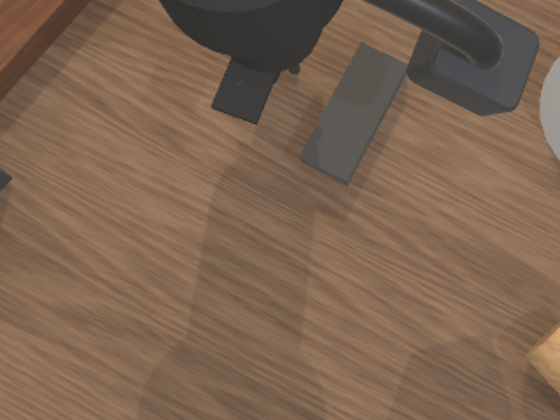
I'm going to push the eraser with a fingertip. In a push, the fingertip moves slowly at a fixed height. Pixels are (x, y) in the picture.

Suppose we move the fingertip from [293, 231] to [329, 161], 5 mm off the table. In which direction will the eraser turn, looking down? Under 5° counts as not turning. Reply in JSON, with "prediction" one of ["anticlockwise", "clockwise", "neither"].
{"prediction": "neither"}
